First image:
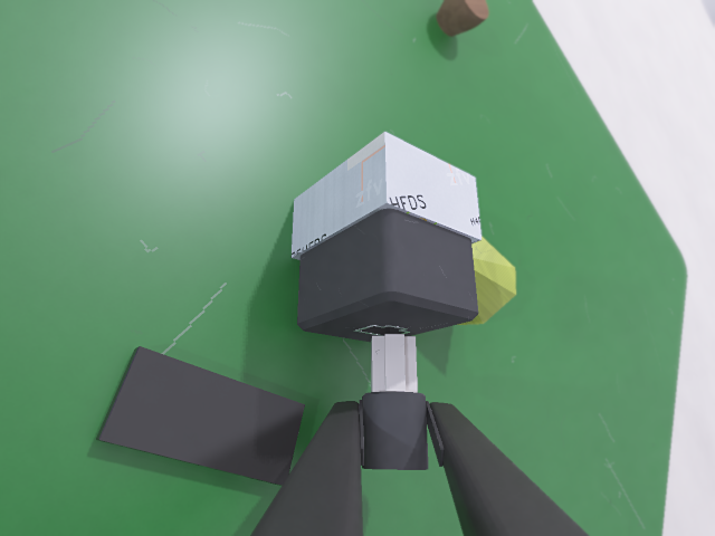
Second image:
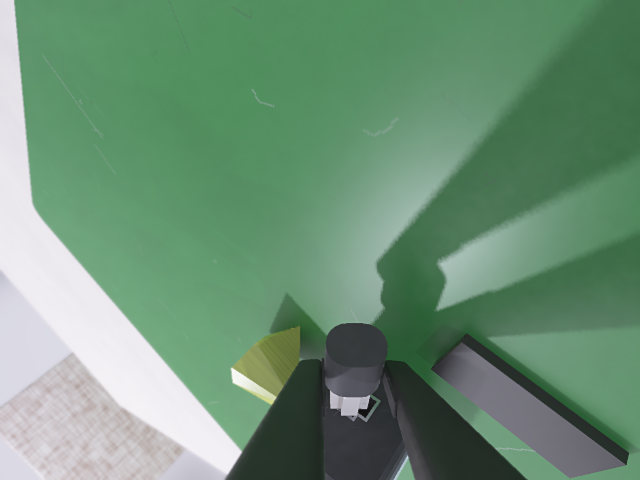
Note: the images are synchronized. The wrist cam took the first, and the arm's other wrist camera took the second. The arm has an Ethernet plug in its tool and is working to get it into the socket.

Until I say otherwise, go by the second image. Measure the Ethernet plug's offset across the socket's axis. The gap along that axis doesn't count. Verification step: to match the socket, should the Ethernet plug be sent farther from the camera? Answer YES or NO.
YES
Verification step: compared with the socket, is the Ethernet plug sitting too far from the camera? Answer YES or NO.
NO
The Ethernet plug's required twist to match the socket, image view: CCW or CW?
CW
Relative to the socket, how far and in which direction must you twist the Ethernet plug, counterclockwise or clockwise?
Twist it 37° clockwise.
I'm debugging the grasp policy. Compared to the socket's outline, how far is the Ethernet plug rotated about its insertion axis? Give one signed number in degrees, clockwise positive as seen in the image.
-37°
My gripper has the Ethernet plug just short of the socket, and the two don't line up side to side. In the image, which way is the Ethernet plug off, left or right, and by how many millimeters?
Left, 2.5 mm
